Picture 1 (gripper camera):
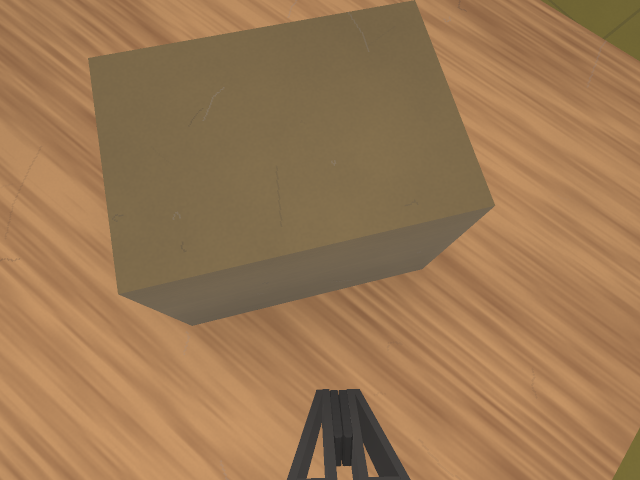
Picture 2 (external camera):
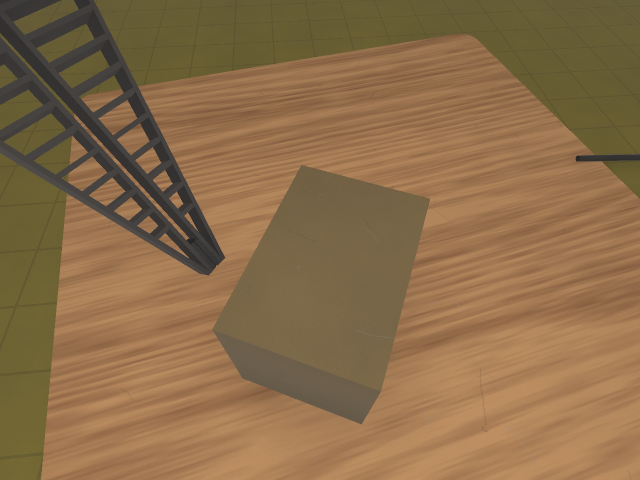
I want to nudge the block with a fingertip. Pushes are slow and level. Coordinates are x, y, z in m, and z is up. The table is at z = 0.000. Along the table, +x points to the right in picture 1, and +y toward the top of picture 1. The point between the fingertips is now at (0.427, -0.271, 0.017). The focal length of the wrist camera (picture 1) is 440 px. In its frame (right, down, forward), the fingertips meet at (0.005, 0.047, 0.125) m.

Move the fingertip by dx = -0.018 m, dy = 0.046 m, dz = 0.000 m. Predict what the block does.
It slides, and turns clockwise by about 15° (seen from above).

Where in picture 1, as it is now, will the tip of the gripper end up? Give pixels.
(279, 248)

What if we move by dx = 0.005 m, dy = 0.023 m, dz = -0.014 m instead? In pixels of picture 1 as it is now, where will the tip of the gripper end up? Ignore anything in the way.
(348, 326)

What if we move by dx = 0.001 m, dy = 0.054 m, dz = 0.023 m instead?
(345, 196)

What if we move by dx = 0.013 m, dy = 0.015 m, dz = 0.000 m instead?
(379, 349)

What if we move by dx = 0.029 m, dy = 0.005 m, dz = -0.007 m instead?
(429, 384)

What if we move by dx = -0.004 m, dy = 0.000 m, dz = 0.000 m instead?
(322, 403)
